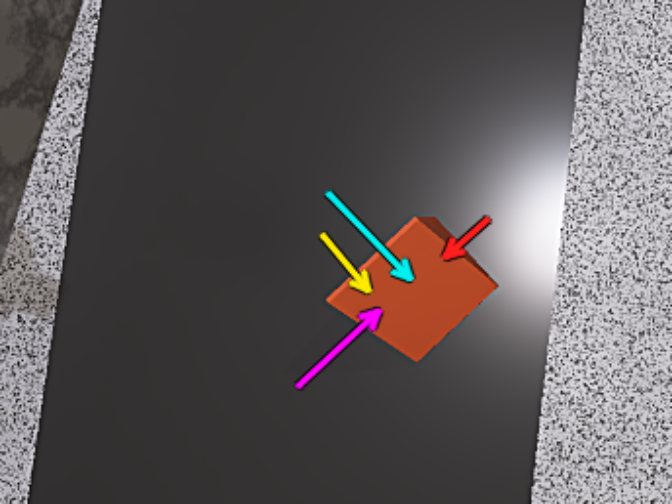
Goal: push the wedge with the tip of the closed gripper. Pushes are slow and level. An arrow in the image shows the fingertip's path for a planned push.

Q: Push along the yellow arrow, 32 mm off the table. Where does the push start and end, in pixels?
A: From (323, 235) to (368, 290)

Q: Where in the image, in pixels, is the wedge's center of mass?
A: (410, 280)

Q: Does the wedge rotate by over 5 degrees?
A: Yes.
